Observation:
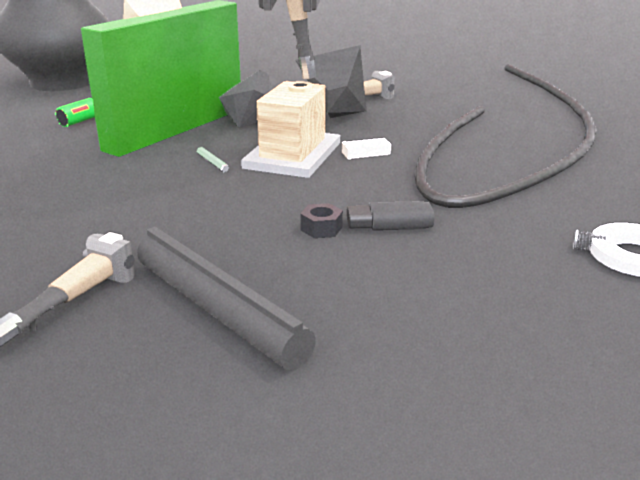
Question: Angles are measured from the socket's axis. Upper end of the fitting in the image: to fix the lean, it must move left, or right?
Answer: right

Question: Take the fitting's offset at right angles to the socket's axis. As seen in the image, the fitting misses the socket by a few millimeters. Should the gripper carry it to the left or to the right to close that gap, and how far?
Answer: To the left, 6.1 mm

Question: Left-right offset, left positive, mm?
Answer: -6.1 mm
